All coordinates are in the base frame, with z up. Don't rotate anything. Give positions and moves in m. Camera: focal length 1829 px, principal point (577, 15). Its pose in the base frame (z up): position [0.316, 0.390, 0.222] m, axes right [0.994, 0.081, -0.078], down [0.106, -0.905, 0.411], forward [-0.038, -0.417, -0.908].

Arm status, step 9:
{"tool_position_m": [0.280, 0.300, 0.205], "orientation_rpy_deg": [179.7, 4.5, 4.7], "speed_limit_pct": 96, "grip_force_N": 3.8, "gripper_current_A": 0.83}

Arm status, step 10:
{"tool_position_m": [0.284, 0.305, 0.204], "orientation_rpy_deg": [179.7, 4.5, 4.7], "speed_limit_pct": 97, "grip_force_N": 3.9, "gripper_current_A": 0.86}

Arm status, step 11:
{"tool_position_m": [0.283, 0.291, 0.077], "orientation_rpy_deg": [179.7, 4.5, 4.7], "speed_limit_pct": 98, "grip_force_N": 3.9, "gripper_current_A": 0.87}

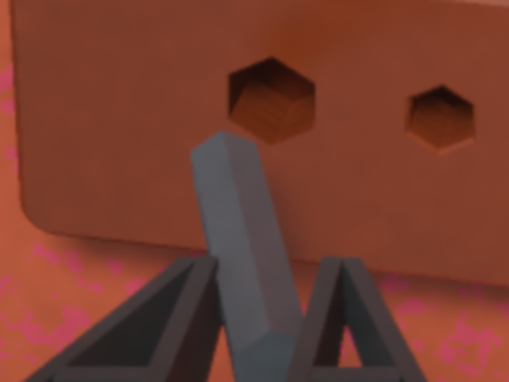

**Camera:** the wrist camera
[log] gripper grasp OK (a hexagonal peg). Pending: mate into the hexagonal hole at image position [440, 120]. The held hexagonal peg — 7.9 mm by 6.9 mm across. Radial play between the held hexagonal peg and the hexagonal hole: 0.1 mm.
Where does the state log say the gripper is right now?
[0.283, 0.291, 0.077]

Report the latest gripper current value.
0.87 A

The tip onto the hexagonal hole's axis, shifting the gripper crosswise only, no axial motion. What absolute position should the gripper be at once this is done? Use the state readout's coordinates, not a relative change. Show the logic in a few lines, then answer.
Now at [0.283, 0.291, 0.077]
Move by [0.021, 0.000, 0.000]
x: 0.283 + 0.021 = 0.304
y: 0.291 + 0.000 = 0.291
z: 0.077 + 0.000 = 0.077
=> [0.304, 0.291, 0.077]

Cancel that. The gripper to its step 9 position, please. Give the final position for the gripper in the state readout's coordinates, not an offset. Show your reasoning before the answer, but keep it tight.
Now at [0.283, 0.291, 0.077]
Move by [-0.003, 0.009, 0.128]
x: 0.283 - 0.003 = 0.280
y: 0.291 + 0.009 = 0.300
z: 0.077 + 0.128 = 0.205
=> [0.280, 0.300, 0.205]

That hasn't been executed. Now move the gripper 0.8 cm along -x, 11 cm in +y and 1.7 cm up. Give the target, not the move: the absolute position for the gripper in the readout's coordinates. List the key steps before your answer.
Now at [0.283, 0.291, 0.077]
Move by [-0.008, 0.110, 0.017]
x: 0.283 - 0.008 = 0.275
y: 0.291 + 0.110 = 0.401
z: 0.077 + 0.017 = 0.094
=> [0.275, 0.401, 0.094]
